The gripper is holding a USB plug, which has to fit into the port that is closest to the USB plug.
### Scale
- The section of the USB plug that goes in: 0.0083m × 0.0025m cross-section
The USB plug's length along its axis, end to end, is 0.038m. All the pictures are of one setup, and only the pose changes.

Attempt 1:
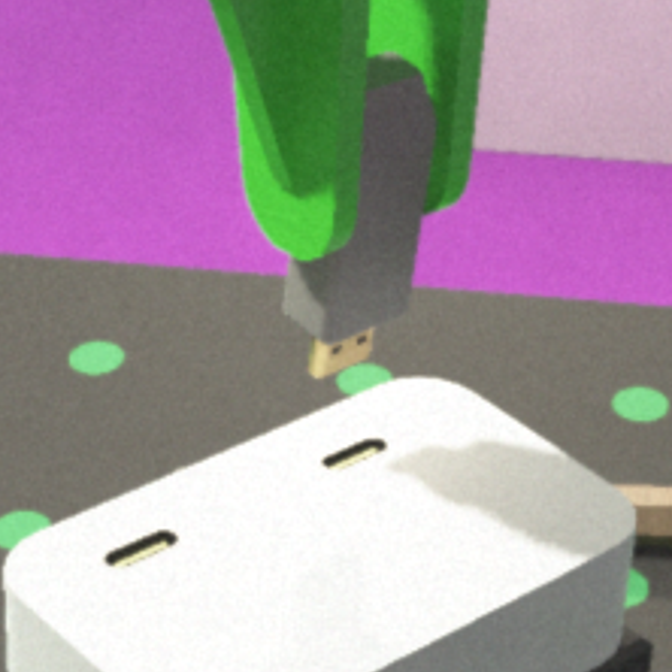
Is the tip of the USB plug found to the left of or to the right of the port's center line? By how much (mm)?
Left, 2.4 mm
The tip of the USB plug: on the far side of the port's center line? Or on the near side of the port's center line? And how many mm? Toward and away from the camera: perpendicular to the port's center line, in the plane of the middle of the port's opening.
Far side, 1.7 mm
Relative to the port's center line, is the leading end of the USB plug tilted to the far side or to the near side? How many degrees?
Far side, 4°

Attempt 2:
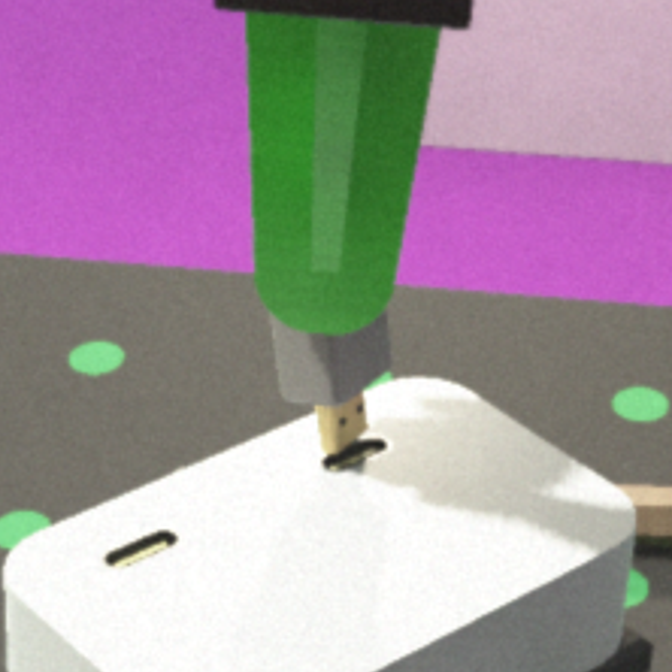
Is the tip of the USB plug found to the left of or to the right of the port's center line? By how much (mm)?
Left, 1.1 mm
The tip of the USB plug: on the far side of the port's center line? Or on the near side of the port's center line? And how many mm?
Far side, 1.0 mm
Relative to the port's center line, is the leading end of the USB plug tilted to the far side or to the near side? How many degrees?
Near side, 10°

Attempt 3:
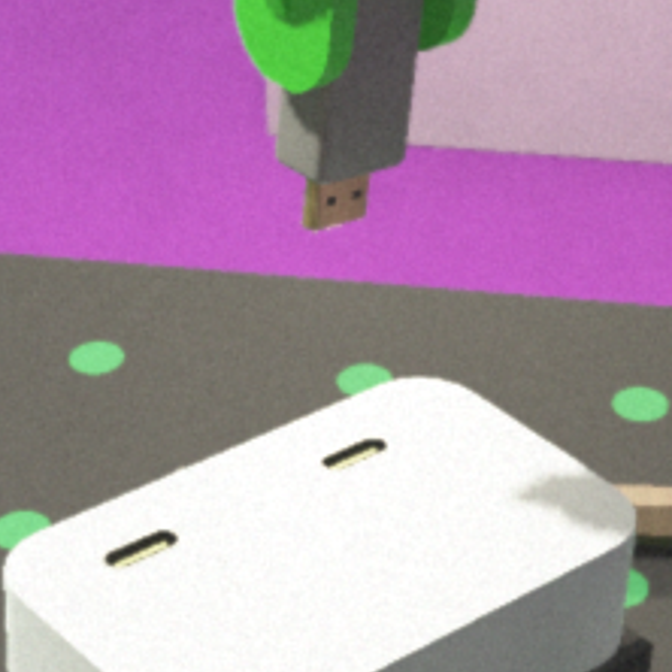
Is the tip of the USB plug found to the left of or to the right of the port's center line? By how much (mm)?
Left, 3.7 mm
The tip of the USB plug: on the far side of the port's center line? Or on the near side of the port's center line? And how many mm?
Far side, 0.6 mm
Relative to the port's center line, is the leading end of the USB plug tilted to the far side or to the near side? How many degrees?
Near side, 4°

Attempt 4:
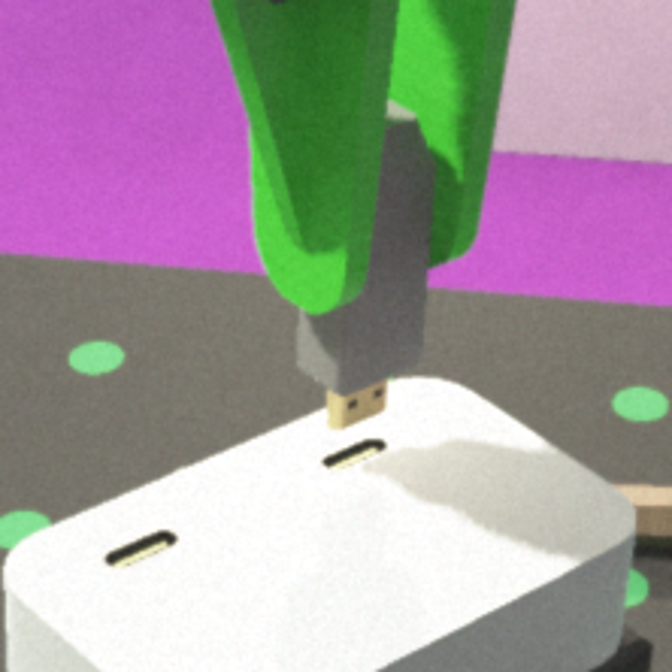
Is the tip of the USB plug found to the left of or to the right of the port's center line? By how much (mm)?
0.0 mm
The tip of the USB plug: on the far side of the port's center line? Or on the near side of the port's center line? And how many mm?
0.0 mm
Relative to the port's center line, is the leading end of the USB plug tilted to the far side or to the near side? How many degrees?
0°

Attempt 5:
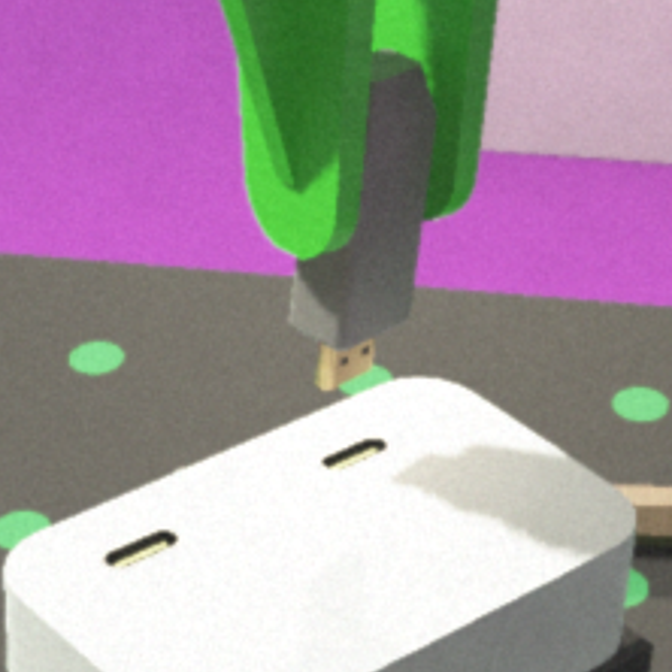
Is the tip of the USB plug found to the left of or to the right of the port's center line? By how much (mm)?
Left, 1.7 mm
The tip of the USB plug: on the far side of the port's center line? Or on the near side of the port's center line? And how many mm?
Near side, 0.5 mm
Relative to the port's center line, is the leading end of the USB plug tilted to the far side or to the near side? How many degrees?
Near side, 2°
